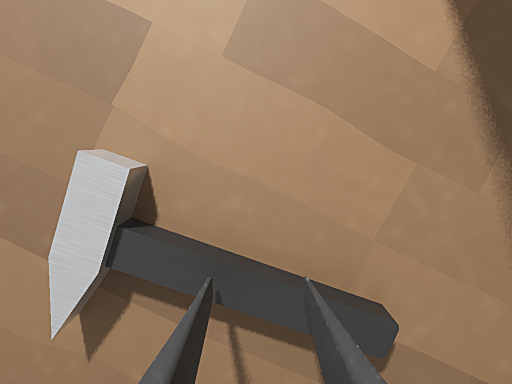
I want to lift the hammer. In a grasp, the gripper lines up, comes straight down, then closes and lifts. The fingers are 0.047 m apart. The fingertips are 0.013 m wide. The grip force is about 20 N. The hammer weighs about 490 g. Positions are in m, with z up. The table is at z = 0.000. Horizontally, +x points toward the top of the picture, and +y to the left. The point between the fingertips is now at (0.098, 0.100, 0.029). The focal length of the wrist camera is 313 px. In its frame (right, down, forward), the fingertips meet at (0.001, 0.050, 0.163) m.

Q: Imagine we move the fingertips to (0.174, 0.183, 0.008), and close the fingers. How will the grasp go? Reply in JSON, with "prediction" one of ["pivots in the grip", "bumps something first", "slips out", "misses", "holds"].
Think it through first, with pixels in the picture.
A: Open fingertips: (62, 141) and (148, 141)
Their height above the table: 0.008 m
Way in: clear.
The fingers overlap it by 0.018 m from their tips.
They meet a corner or a slope.
That's too steep for friction to hold.
Answer: {"prediction": "slips out"}
